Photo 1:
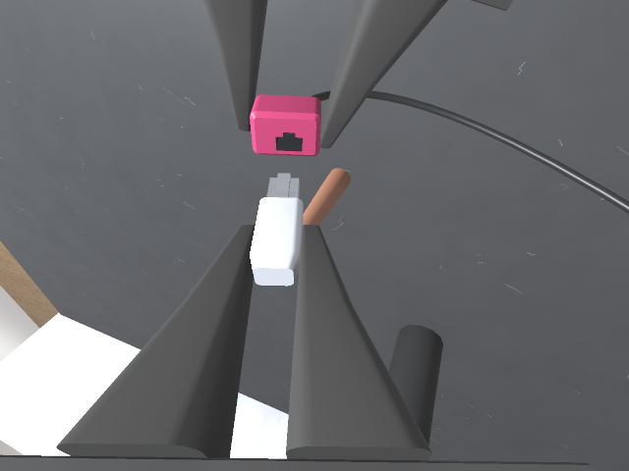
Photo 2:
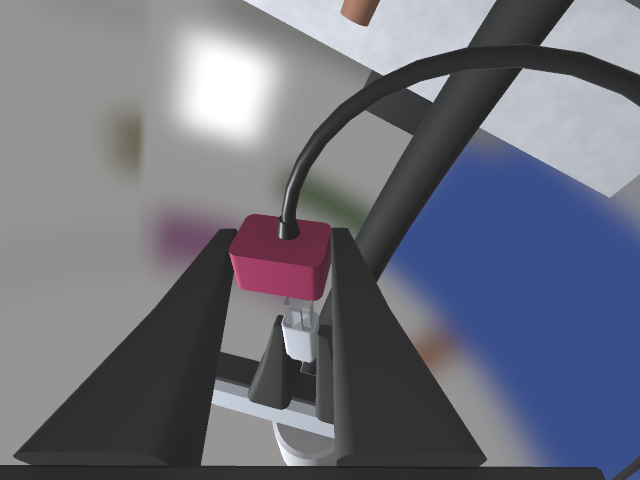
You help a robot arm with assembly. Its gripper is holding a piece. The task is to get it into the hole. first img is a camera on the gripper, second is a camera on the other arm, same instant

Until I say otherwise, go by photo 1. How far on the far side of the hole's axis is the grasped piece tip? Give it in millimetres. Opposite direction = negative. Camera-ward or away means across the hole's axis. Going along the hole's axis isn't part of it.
+4

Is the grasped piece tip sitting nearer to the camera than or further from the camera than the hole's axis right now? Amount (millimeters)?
Further, 4 mm

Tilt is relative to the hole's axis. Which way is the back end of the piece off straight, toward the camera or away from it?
Away from the camera, by 2°.

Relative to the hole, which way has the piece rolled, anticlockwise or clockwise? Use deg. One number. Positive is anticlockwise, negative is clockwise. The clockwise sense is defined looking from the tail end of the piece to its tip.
+2
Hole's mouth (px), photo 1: (289, 144)
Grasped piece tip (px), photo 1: (285, 184)
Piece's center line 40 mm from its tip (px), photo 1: (276, 258)
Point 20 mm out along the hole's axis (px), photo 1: (286, 169)
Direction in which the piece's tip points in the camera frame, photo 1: [0.01, -0.72, 0.70]
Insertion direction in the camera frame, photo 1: [0.01, -0.70, 0.72]
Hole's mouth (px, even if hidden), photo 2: (292, 269)
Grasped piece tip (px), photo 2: (298, 300)
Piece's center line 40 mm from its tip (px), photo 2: (302, 345)
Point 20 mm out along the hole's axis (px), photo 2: (295, 302)
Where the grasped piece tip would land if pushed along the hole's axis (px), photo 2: (294, 261)
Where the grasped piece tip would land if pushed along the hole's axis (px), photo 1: (288, 152)

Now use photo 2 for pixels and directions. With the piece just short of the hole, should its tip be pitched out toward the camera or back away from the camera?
Back away from the camera

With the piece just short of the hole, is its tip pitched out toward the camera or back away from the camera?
Out toward the camera
